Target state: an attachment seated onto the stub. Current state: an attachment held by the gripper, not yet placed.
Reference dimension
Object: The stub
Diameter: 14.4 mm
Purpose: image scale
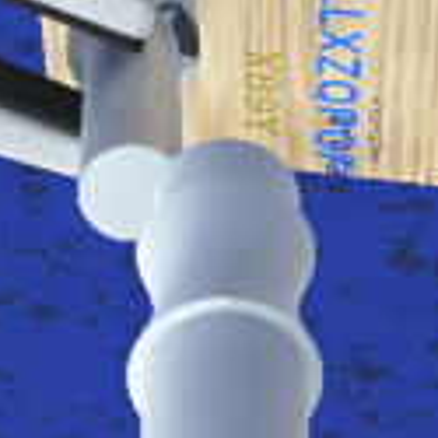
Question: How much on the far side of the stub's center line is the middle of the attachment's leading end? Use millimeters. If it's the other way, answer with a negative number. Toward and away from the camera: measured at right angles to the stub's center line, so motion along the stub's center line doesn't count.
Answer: -4.2

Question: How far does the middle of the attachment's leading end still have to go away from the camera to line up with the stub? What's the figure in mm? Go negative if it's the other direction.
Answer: +4.2

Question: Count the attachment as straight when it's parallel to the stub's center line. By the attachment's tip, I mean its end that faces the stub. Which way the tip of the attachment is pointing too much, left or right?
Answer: It points too much to the right.

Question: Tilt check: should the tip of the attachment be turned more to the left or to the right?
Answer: left

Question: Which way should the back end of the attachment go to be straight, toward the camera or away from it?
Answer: Toward the camera, by 4°.

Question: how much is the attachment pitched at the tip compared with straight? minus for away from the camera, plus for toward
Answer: +4°

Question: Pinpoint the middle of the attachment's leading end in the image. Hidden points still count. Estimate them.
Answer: (226, 200)

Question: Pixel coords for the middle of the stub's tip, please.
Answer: (131, 194)

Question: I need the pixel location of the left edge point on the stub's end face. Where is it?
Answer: (78, 196)

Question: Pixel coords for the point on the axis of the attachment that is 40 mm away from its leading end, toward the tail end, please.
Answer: (225, 389)

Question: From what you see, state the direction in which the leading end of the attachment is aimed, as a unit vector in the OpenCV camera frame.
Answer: [0.01, -0.58, 0.81]

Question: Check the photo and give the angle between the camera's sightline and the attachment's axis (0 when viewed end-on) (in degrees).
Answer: 32°

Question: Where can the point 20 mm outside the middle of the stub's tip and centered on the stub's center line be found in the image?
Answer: (131, 268)

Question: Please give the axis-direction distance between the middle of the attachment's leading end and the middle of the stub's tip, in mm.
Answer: 10.7 mm
